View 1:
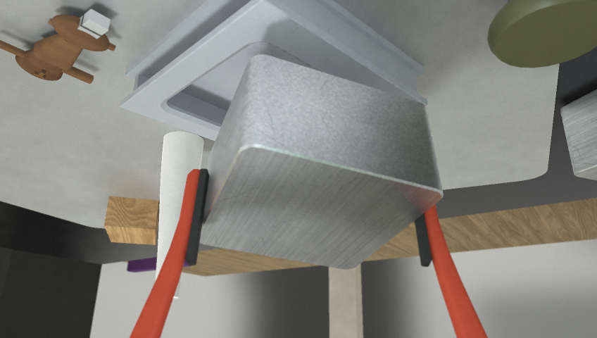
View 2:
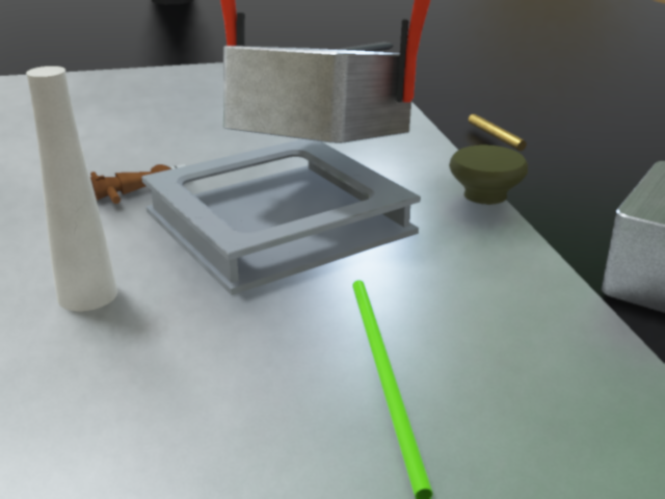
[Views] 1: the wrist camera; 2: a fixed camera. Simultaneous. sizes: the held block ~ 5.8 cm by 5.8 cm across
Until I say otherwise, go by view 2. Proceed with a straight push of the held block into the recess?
No. Swing the held block's rear end 4 degrees left and 13 degrees towards the camera, pivoting on its leading end. Turn it 23 degrees clockwise, as seen from its rear end. Shift the held block 18.9 mm left and 11.8 mm towards the camera. Then guide it straight in.
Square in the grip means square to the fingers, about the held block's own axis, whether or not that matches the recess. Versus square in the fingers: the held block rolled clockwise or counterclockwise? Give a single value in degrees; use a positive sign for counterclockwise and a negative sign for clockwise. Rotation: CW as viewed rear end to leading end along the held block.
-23
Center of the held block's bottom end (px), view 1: (309, 136)
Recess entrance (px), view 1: (269, 108)
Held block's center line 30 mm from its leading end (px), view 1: (309, 214)
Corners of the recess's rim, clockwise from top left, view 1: (160, 107), (260, 41), (379, 109), (275, 151)
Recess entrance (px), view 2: (273, 186)
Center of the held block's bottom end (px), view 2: (318, 130)
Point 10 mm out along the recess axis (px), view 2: (272, 163)
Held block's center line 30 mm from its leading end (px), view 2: (321, 55)
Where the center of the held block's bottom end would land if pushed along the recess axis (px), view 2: (318, 174)
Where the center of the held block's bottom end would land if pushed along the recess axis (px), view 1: (309, 86)
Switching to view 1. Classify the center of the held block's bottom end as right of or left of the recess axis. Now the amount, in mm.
Right, 14.6 mm
